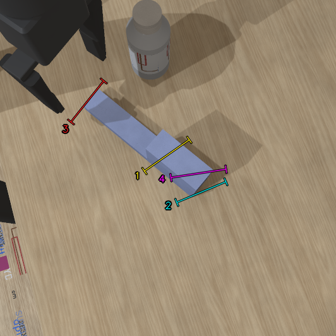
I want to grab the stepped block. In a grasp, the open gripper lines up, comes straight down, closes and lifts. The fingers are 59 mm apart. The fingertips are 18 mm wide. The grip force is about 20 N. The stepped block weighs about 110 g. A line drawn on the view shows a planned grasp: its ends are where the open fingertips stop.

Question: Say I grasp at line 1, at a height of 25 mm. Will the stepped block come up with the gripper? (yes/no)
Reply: yes
